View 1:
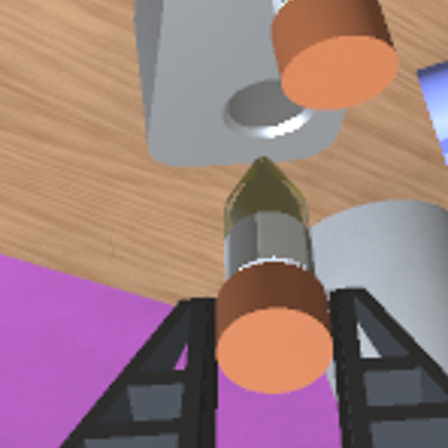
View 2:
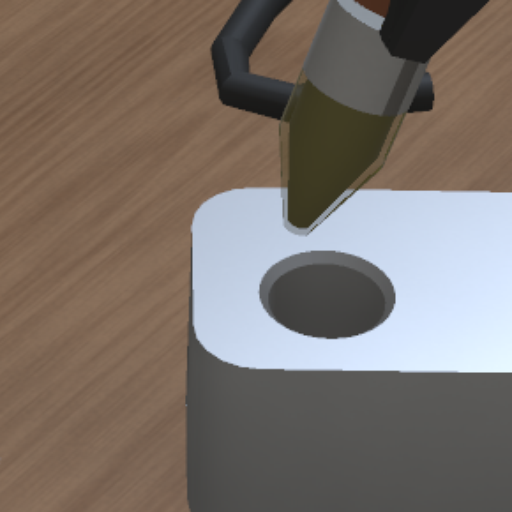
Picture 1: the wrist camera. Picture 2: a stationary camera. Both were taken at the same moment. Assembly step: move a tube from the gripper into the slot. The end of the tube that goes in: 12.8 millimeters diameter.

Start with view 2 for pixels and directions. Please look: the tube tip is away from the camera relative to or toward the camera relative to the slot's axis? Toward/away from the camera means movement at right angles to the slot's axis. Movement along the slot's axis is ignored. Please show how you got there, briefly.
View 2: tip at (296, 228), slot at (327, 293)
View 1: tip at (262, 164), slot at (269, 109)
Let g be the gap along the axis, d the offset away from view 2's camera, and s the offset to the right in view 2
s ≈ -4.2 mm
In view 2 it looks 7.3 mm out along the axis: 0.77 g + 0.64 d + 0.01 s = 7.3
In view 1 it looks -3.0 mm across the axis (right is positive): -0.94 d + 0.35 s = -3.0
Solving: g = 8.2 mm, d = 1.6 mm
So: away
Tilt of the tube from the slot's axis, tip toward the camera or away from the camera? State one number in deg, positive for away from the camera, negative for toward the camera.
-11
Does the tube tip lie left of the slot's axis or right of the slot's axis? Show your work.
Tip at (296, 228), slot at (327, 293)
Gap along the axis ≈ 8.2 mm
Pushed straight in, it lands at (292, 282)
Its miss has a component of 35.6 px left
Scale that way ≈ 8.55 px/mm
Offset = 35.6 / 8.55 = 4.2 mm
So: left
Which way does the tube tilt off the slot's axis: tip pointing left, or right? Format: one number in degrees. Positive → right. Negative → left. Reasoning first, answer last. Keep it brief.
Tip at (296, 228)
20 mm back along its center line: (358, 79)
If it were straight, that would be at (305, 86)
The difference has a component of 52.7 px right
At about 8.99 px/mm, that's 52.7 / 8.99 = 5.9 mm
Its tail end leans asin(5.9 / 20) = 17° that way, so its tip points left
So: -17
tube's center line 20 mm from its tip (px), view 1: (268, 248)
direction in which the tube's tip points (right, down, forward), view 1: [-0.03, -0.44, 0.90]
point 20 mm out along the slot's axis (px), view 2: (337, 157)
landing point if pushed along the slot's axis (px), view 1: (254, 124)
